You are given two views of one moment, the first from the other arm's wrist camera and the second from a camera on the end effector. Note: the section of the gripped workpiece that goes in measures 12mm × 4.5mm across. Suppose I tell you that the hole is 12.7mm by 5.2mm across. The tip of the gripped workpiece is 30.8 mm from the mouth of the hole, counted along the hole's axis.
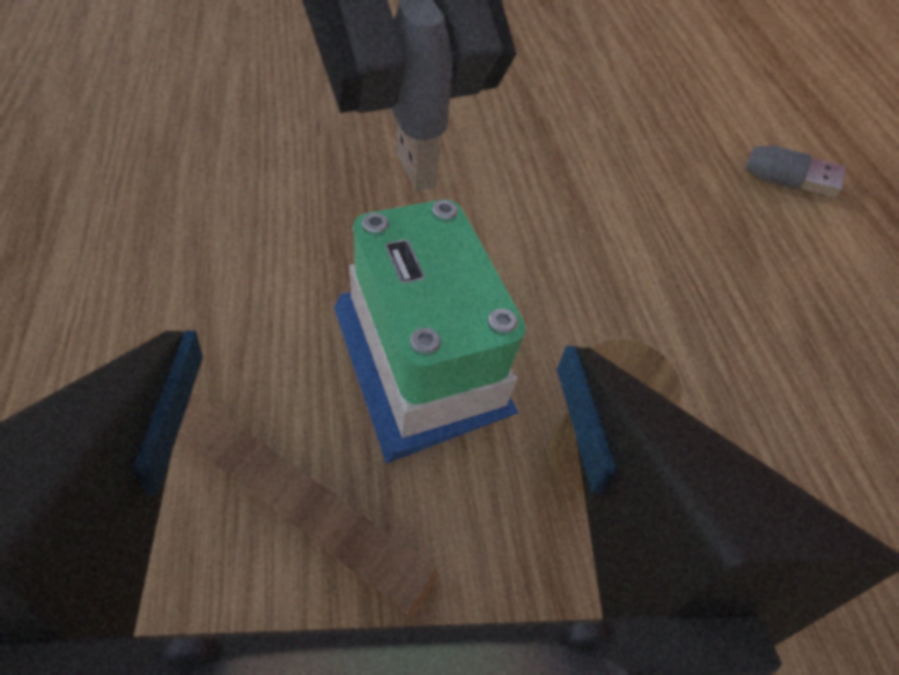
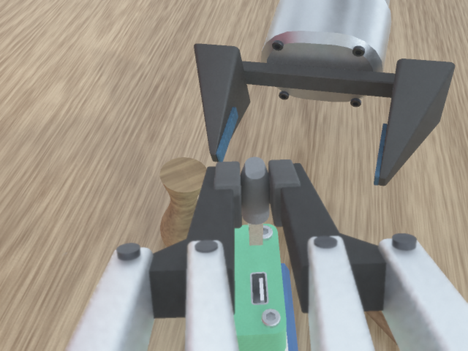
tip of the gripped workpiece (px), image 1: (416, 170)
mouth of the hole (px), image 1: (404, 260)
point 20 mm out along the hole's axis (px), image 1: (408, 199)
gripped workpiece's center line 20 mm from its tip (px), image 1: (419, 76)
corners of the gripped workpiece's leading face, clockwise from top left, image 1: (396, 153), (417, 149), (437, 187), (415, 192)
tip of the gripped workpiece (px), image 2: (255, 231)
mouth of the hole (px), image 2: (259, 288)
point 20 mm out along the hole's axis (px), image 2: (256, 258)
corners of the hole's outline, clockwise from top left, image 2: (251, 273), (265, 273), (267, 302), (253, 303)
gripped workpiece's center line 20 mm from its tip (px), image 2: (255, 191)
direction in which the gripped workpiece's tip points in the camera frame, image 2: [0.03, 0.69, 0.72]
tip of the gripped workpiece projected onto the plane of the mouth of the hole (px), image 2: (258, 279)
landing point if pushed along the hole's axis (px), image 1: (408, 271)
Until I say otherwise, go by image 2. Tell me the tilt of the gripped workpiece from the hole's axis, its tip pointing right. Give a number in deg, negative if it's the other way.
-2
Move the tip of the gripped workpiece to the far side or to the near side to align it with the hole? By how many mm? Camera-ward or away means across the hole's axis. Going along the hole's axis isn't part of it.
near side, 4 mm
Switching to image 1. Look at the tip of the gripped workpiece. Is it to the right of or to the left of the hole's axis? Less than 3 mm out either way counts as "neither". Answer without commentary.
neither
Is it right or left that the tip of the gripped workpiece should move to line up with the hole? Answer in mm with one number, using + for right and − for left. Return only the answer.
-1
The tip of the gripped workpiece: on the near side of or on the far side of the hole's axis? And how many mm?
near side, 3 mm
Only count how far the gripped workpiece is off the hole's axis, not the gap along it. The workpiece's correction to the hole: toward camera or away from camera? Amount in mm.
Away from camera, 3 mm.
